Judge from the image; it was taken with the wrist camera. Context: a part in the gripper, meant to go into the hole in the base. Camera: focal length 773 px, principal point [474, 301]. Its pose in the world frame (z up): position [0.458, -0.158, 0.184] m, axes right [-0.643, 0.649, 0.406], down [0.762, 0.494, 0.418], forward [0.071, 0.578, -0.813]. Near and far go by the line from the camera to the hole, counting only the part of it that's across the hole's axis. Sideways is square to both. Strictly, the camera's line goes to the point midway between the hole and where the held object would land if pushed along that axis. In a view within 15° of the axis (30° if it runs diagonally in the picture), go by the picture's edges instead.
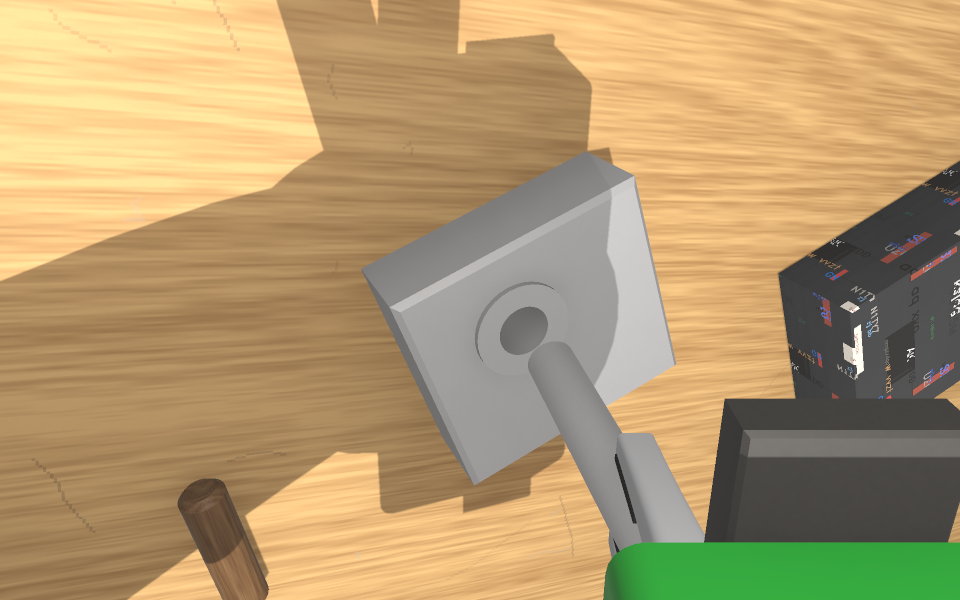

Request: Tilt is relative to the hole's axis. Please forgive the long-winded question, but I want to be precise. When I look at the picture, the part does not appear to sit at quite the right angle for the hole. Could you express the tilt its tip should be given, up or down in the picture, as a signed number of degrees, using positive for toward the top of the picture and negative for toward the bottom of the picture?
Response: -11°

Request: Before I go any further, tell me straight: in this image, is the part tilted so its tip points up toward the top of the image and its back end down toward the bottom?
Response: Yes

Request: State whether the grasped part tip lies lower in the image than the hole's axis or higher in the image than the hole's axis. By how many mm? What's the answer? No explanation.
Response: 1 mm lower

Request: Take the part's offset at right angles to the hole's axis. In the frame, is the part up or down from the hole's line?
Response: It's down from the line in the frame.

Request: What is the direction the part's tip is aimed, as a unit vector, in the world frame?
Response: [-0.18, 0.07, -0.98]

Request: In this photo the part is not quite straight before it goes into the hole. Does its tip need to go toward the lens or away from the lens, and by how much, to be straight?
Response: Toward the lens, 3°

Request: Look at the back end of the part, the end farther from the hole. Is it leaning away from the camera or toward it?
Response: Toward it

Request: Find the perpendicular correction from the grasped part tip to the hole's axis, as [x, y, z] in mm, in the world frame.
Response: [-0.7, 0.2, 0.0]
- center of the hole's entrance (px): [524, 331]
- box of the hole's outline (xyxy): [499, 306, 547, 354]
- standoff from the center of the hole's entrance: 16 mm
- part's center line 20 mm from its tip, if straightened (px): [594, 404]
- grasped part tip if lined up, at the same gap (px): [553, 359]
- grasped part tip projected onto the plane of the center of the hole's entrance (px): [521, 332]
